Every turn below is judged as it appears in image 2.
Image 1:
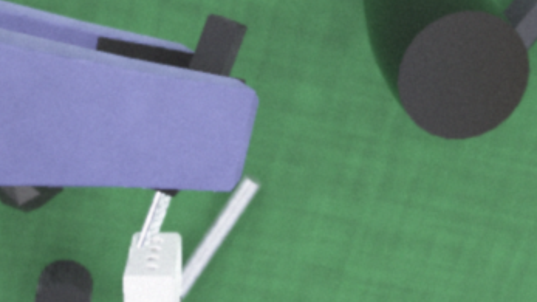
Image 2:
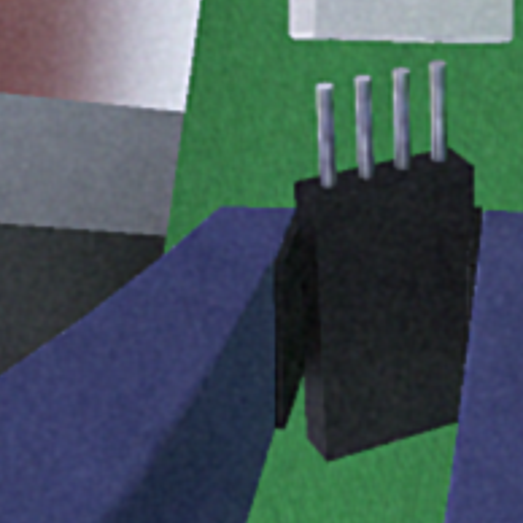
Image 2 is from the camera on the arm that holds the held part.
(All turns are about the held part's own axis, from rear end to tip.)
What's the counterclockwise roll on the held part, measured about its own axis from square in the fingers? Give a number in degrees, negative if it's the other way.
+30
